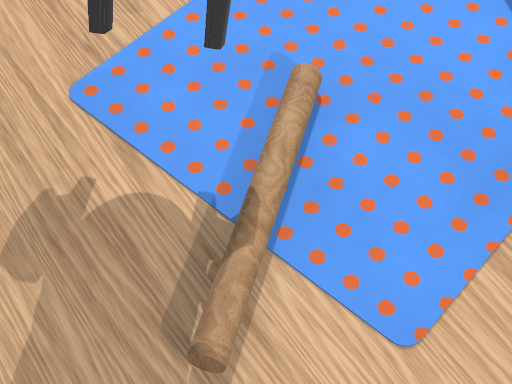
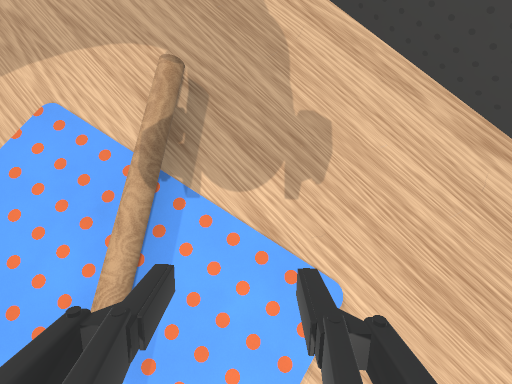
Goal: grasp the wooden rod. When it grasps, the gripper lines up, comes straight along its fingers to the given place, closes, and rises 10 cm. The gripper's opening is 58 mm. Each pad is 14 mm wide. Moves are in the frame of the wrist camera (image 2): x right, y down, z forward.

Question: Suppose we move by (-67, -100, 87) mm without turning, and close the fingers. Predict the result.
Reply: It's held firmly, and lifts cleanly.

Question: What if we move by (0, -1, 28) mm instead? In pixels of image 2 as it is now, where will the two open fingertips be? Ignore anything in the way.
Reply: (188, 261) and (289, 264)

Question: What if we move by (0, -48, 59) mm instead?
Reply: (198, 181) and (284, 183)
